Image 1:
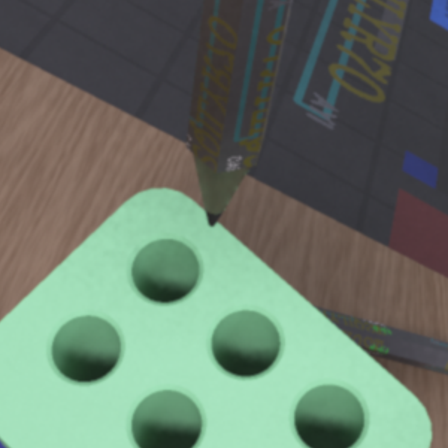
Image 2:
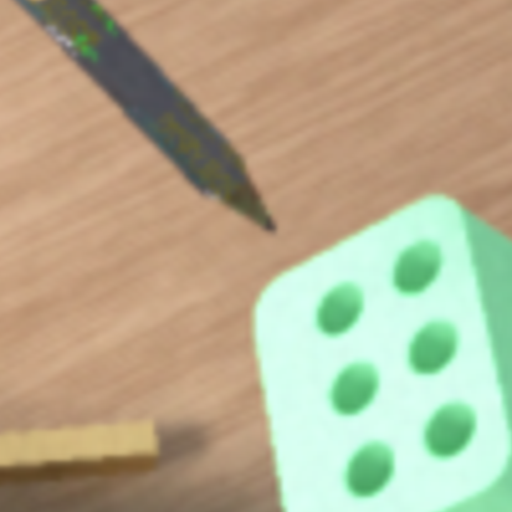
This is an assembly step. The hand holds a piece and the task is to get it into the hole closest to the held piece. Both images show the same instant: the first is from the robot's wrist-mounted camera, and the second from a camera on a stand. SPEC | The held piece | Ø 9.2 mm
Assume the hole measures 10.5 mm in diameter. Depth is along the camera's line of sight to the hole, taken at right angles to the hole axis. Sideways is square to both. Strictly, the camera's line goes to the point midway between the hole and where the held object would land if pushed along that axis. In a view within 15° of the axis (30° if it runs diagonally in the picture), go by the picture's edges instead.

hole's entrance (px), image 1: (245, 341)
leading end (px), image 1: (211, 223)
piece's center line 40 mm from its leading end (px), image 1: (245, 18)
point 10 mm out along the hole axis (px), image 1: (244, 322)
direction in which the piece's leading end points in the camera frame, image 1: [-0.12, 0.50, 0.86]
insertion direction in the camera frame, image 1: [0.00, 0.36, 0.93]
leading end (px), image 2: (275, 231)
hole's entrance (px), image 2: (431, 345)
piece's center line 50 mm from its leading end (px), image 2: (132, 80)
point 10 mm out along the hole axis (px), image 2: (397, 324)
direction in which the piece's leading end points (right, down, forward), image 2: [0.58, 0.50, 0.65]
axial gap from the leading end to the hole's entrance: 42.7 mm
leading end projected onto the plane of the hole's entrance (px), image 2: (425, 325)
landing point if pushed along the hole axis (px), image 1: (223, 324)
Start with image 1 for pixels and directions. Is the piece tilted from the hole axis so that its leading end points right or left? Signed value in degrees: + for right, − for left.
-8
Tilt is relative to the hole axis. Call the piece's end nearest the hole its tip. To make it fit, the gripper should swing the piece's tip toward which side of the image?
Right
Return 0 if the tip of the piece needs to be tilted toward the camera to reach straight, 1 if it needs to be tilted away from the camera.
1
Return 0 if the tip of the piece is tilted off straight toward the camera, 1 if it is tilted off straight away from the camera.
0
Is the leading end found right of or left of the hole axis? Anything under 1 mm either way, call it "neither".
left
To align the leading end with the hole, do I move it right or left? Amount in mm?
right, 3.1 mm
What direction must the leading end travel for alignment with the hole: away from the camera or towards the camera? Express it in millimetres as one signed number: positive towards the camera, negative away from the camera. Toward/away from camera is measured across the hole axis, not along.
3.0
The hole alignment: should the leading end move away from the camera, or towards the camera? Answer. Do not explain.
towards
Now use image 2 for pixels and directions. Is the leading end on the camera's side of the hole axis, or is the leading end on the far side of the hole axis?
far side
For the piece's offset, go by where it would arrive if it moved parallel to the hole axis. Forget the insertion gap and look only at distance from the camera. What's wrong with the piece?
Too far from the camera.
